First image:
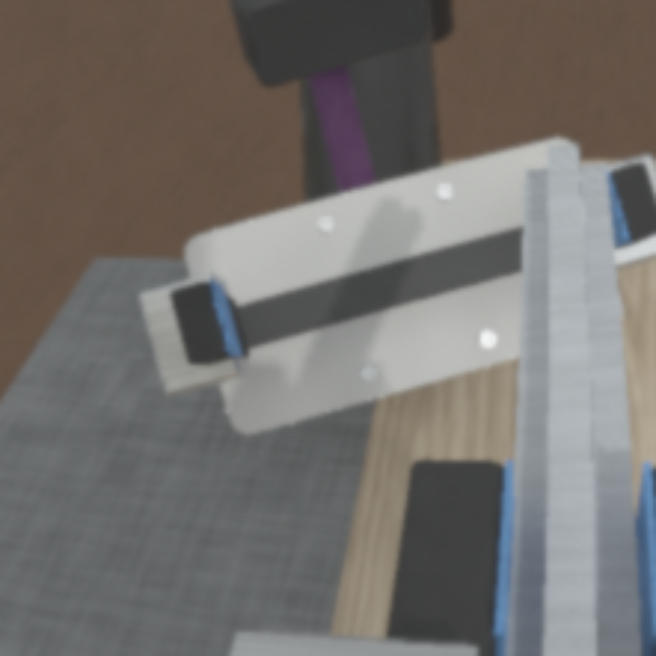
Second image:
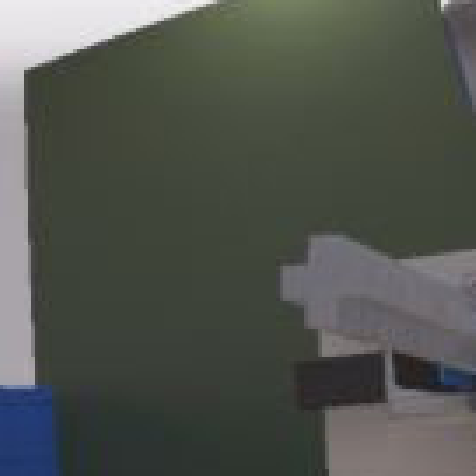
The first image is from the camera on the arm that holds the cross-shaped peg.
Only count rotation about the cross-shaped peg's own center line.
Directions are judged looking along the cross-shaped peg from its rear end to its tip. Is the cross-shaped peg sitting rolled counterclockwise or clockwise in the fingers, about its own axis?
counterclockwise
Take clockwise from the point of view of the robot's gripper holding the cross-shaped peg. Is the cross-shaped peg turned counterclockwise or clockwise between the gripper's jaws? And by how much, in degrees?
6° counterclockwise
